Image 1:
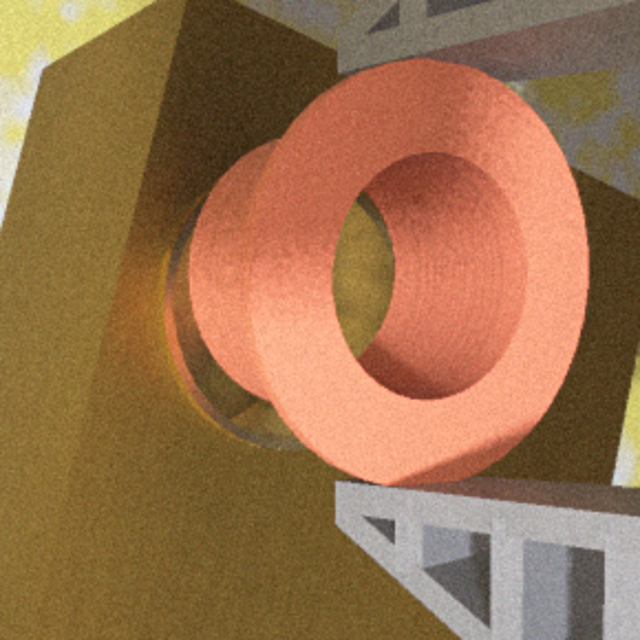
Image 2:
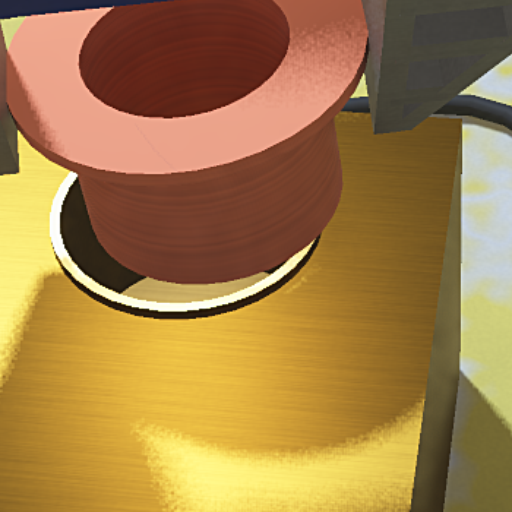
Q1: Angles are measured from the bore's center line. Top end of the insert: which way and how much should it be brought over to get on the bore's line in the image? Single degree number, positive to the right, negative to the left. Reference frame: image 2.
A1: 4°
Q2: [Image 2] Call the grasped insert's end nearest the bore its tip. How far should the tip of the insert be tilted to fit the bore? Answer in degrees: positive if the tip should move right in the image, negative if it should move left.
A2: -4°
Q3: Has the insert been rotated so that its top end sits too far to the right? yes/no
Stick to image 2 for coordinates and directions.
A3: no
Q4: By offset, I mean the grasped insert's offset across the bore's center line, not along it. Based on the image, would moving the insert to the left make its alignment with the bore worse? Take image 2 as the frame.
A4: No
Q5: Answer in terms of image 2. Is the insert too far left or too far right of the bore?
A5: right
